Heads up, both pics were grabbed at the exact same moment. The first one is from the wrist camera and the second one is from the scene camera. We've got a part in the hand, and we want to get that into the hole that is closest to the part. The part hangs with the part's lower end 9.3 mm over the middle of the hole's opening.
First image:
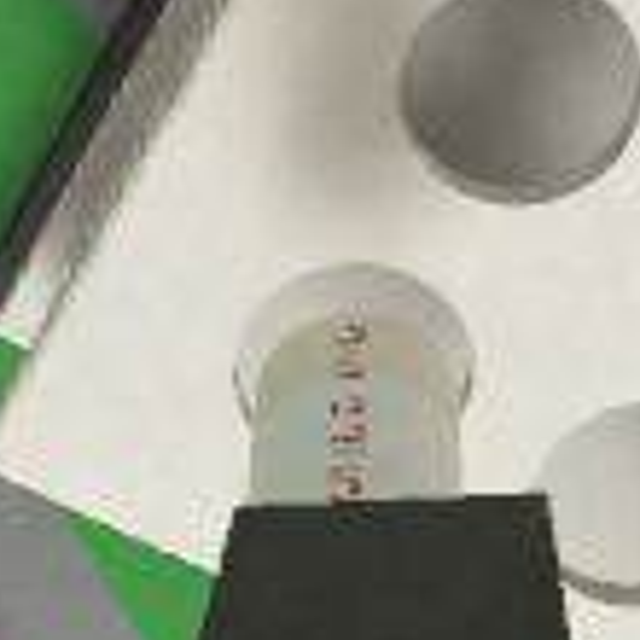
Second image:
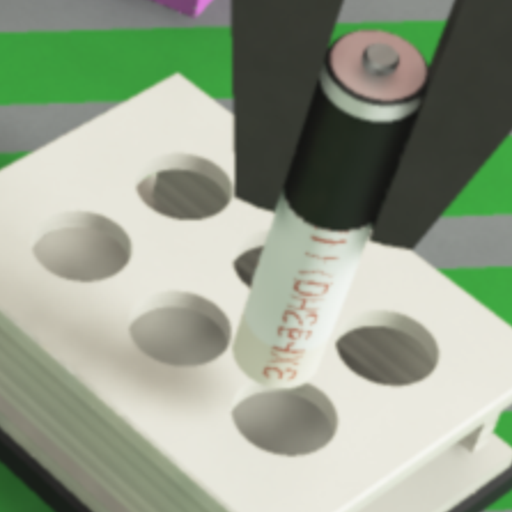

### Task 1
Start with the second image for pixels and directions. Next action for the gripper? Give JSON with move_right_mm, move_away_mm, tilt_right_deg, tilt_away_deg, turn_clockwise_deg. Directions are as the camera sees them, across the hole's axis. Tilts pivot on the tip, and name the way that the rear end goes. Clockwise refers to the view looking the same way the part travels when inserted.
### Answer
{"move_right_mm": 3.1, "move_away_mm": 0.0, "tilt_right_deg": -3, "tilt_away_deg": 4, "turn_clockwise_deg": 0}
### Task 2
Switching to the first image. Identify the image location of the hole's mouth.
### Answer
(354, 372)
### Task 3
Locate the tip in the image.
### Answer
(357, 397)
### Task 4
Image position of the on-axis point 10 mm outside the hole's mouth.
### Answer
(363, 456)
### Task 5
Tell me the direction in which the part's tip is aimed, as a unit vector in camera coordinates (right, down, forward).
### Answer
[0.00, -0.32, 0.95]
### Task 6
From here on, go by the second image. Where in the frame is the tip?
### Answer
(274, 355)
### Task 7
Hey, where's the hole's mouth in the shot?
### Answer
(284, 415)
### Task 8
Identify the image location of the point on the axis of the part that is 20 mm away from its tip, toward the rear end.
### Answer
(317, 236)
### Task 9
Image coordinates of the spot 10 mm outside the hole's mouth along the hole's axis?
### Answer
(301, 357)
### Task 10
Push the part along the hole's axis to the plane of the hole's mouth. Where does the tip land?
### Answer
(260, 409)
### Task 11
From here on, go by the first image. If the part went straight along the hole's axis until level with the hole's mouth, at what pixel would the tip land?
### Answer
(349, 321)
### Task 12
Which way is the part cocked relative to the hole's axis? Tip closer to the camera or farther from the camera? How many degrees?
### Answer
3 degrees closer
